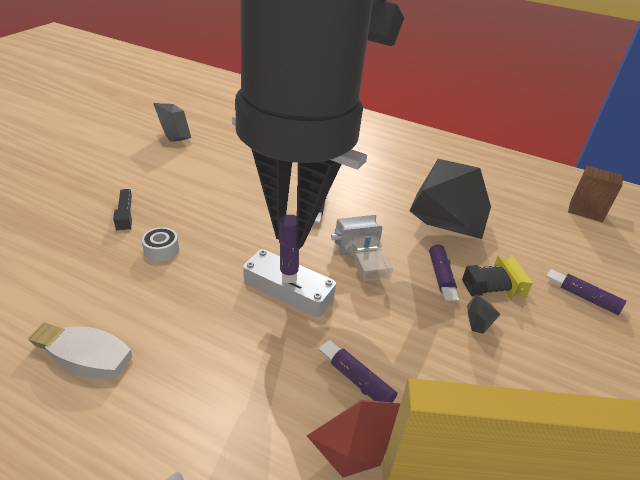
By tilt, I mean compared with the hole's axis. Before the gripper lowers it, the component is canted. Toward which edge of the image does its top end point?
Left
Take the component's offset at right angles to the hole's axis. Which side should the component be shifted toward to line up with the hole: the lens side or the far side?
the lens side
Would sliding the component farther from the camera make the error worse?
Yes
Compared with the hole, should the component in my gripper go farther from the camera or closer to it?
It should go closer to the camera.
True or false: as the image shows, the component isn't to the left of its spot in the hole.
False
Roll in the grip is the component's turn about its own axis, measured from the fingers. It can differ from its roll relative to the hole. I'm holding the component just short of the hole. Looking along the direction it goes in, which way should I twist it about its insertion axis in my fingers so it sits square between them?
Clockwise
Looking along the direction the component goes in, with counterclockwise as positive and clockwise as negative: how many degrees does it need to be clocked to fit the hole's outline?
-31°
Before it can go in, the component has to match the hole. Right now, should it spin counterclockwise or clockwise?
clockwise
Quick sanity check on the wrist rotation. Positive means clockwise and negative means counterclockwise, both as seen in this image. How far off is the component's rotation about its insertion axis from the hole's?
-31°
